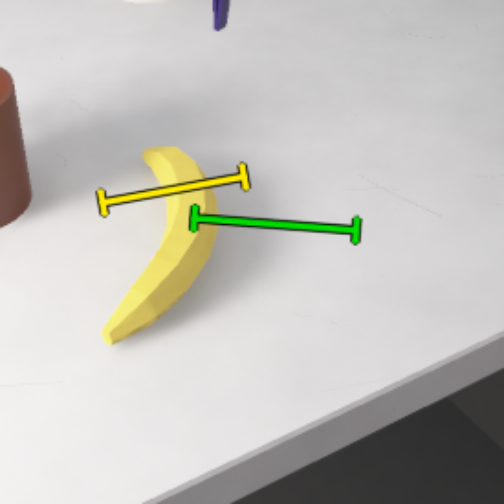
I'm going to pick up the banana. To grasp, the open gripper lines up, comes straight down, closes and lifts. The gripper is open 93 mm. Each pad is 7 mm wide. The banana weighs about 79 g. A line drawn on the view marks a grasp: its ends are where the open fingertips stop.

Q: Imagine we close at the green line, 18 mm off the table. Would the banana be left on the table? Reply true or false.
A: true
